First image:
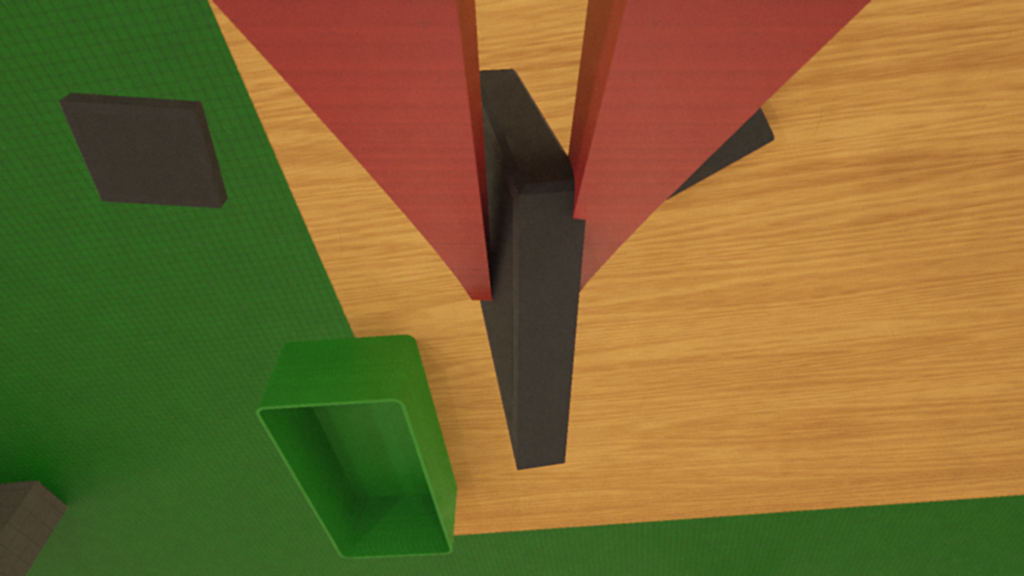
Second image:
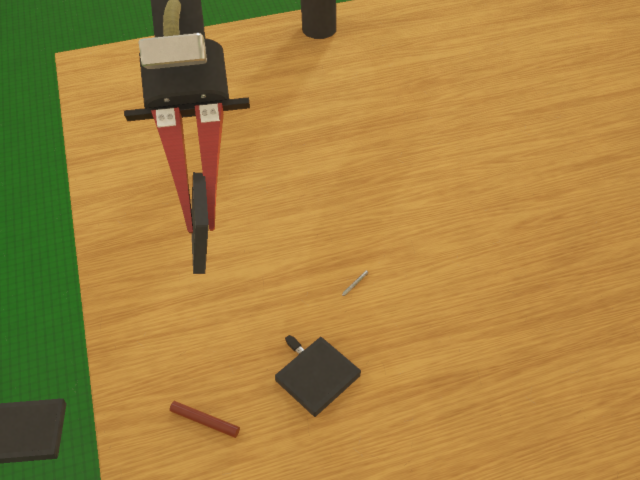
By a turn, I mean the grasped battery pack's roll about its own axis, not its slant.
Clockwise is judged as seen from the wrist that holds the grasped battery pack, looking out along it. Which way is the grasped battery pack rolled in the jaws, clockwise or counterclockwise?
Counterclockwise
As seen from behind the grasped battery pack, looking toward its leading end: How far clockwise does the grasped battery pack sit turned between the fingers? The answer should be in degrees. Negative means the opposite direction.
-10
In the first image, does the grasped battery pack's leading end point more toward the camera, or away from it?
Away
